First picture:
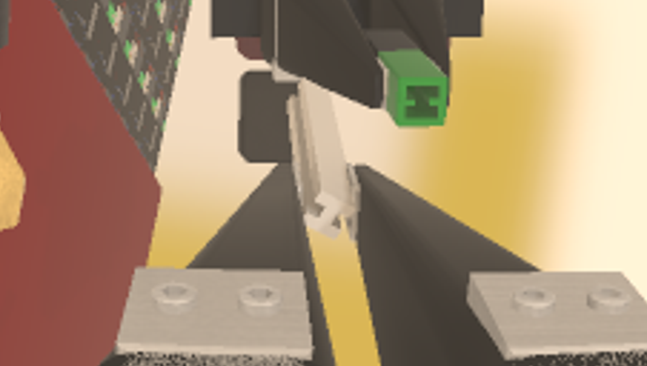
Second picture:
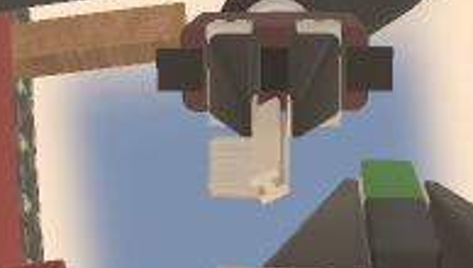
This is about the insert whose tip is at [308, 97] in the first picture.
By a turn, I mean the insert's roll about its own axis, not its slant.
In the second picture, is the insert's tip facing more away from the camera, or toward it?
toward
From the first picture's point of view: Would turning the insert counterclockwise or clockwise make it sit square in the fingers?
counterclockwise
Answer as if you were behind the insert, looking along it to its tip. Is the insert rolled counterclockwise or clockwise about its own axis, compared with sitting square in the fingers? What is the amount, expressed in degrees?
28° clockwise
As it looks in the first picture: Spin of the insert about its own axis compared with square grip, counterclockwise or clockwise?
clockwise
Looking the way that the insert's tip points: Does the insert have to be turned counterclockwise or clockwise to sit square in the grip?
counterclockwise
